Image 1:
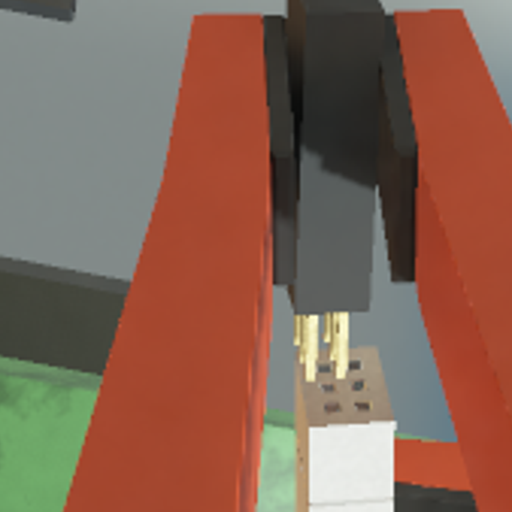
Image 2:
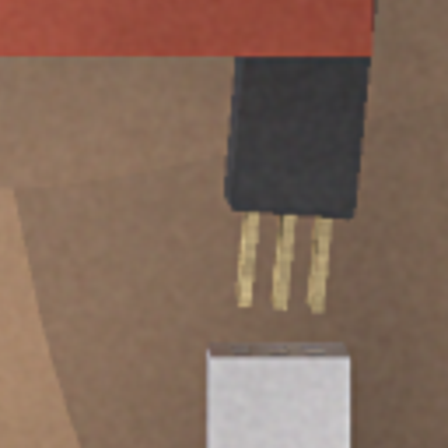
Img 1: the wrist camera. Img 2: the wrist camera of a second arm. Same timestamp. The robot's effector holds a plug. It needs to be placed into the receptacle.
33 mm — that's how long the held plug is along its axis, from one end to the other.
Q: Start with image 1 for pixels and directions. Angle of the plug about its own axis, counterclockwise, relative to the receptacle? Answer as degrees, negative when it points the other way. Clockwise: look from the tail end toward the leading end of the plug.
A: 3.2

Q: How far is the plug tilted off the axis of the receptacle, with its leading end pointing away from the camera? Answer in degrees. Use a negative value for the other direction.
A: -5.0

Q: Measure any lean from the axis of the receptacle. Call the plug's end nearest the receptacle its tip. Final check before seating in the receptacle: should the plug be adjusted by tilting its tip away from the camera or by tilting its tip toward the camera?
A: It should be adjusted by tilting its tip 5.0° away from the camera.

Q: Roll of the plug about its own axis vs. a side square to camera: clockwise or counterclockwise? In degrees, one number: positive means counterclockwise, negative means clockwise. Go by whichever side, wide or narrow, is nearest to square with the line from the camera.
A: 12.0

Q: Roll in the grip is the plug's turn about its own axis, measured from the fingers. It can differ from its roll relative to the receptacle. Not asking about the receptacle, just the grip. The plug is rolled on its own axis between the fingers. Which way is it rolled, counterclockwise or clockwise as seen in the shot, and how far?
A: Counterclockwise, 7.5°

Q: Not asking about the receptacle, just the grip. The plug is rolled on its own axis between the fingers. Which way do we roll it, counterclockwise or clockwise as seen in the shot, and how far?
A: Clockwise, 7.5°
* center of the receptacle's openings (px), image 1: [343, 385]
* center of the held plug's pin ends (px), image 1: [319, 358]
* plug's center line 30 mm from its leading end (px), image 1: [333, 24]
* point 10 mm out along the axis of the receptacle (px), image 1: [344, 285]
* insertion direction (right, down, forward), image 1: [0.02, 0.93, 0.37]
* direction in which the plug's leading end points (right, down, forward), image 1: [-0.02, 0.96, 0.29]
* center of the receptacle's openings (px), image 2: [277, 349]
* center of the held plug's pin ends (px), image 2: [278, 305]
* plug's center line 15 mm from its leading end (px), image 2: [298, 90]
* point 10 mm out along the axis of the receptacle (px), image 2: [278, 204]
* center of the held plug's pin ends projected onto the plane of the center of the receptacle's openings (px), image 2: [278, 345]
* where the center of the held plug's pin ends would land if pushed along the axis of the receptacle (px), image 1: [319, 386]

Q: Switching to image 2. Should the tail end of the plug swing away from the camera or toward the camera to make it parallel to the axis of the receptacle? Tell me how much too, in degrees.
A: away, 2.5°

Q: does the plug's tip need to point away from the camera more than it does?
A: no
